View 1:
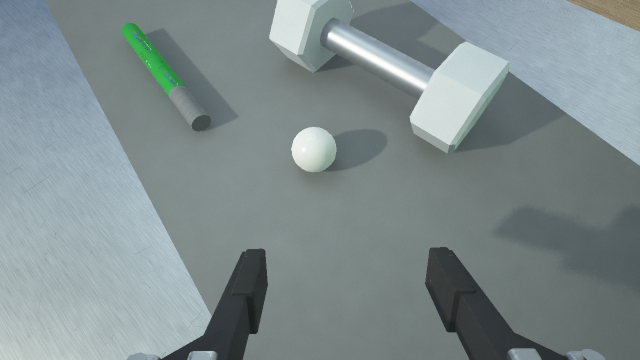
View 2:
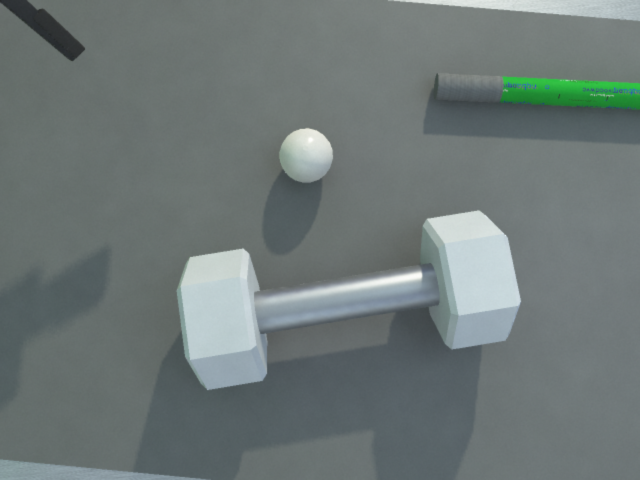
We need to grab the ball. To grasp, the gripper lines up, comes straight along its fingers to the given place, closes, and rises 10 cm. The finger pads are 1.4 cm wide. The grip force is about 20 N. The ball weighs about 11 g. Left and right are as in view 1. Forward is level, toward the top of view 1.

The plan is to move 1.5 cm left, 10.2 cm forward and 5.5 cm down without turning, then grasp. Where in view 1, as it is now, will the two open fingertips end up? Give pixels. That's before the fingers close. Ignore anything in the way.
(267, 136) and (358, 135)

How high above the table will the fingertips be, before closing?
3.5 cm

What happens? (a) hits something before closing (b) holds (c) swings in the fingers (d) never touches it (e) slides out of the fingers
e
